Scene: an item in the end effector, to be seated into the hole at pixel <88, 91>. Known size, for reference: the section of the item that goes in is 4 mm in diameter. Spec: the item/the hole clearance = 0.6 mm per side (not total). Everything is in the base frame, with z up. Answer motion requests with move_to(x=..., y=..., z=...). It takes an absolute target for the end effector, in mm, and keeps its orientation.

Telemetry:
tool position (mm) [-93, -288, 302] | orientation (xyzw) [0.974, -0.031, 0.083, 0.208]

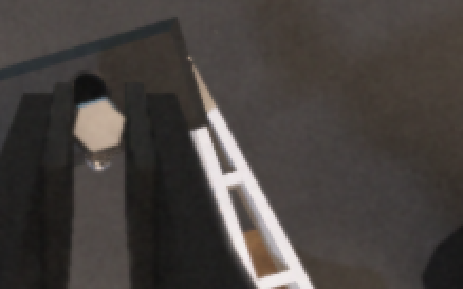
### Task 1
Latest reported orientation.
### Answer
[0.974, -0.031, 0.083, 0.208]
